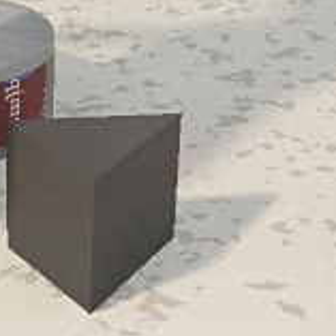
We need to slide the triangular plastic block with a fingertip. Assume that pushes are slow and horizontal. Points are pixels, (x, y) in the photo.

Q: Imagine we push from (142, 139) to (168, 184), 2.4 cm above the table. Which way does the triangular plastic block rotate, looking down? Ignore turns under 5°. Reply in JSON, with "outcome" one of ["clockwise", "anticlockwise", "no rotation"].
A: {"outcome": "clockwise"}
